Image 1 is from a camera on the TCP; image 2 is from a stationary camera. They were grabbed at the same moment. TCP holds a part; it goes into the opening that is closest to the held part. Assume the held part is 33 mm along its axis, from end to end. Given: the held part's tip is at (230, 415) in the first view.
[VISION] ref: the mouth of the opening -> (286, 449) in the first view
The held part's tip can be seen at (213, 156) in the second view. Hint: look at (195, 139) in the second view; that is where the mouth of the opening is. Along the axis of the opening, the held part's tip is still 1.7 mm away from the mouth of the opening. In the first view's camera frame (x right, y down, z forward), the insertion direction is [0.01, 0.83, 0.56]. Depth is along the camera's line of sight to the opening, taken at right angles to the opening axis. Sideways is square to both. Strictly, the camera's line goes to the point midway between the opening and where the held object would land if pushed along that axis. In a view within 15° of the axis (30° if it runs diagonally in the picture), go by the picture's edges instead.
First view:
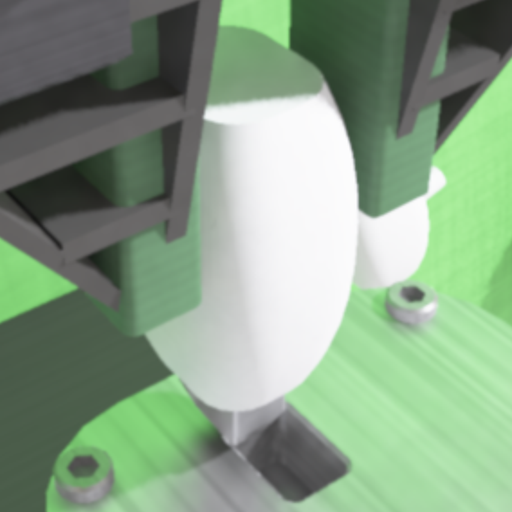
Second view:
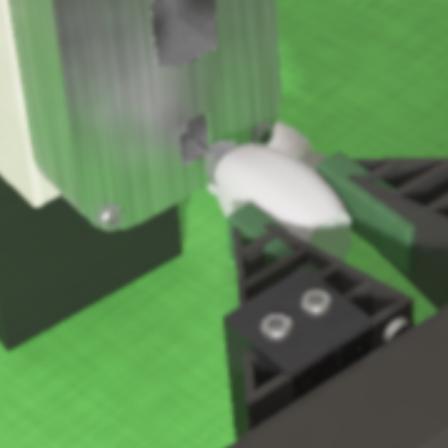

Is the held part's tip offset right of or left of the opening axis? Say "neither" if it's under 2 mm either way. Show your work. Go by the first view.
Tip at (230, 415), opening at (286, 449)
Gap along the axis ≈ 1.7 mm
Pushed straight in, it lands at (230, 430)
Its miss has a component of 56.0 px left
Scale that way ≈ 12.12 px/mm
Offset = 56.0 / 12.12 = 4.6 mm
So: left
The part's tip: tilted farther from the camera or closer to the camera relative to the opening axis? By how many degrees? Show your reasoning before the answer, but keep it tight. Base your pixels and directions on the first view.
If it were straight, the part would be seen about 44° from end-on
It's seen about 43° from end-on
Its back end leans 44 - 43 = 1° closer to the camera, so its tip points farther from the camera
So: farther, 1°
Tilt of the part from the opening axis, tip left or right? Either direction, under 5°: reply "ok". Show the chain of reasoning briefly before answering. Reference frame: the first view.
Tip at (230, 415)
30 mm back along its center line: (231, 111)
If it were straight, that would be at (231, 105)
The difference has a component of 0.1 px right
At about 14.61 px/mm, that's 0.1 / 14.61 = 0.0 mm
Its back end leans asin(0.0 / 30) = 0° that way
So: ok
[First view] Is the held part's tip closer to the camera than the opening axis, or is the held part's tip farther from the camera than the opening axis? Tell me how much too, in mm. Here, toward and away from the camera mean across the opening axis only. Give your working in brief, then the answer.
The first view: tip at (230, 415), opening at (286, 449)
The second view: tip at (213, 156), opening at (195, 139)
Let g be the gap along the axis, d the offset away from the first view's camera, and s the offset to the right in the first view
s ≈ -4.6 mm
In the first view it looks 2.4 mm out along the axis: 0.68 g + 0.74 d + 0.02 s = 2.4
In the second view it looks 0.4 mm across the axis (down is positive): 0.95 d + 0.31 s = 0.4
Solving: g = 1.6 mm, d = 1.9 mm
So: farther, 1.9 mm
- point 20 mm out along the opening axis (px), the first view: (293, 257)
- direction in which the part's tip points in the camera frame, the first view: [0.01, 0.82, 0.58]
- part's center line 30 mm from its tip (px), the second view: (317, 235)
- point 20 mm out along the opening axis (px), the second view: (262, 193)
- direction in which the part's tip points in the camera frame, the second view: [-0.58, -0.44, 0.69]
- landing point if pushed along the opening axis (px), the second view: (207, 151)
